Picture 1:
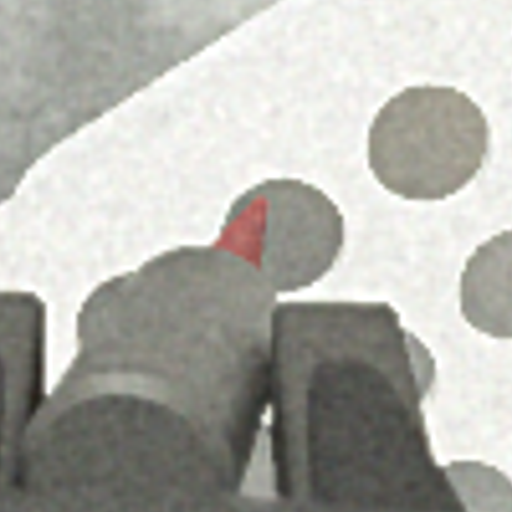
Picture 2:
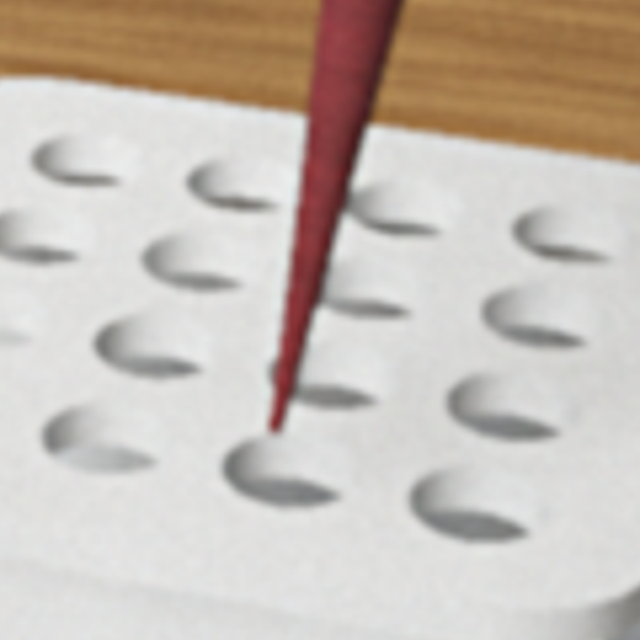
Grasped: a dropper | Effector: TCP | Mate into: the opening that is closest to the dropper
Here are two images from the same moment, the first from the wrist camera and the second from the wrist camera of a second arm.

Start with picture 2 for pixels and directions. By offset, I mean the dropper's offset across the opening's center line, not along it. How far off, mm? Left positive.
1.6 mm
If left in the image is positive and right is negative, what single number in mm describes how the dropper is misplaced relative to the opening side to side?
+1.6 mm
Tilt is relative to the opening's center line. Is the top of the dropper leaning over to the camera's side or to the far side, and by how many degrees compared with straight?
To the camera's side, 4 degrees.
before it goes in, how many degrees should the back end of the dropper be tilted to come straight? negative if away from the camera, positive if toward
-4°
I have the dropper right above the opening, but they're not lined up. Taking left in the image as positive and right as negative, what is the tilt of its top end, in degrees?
-5°
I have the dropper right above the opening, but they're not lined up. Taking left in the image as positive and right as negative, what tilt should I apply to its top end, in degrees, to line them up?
5°
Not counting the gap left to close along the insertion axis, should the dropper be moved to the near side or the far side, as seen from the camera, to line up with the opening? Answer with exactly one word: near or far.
far
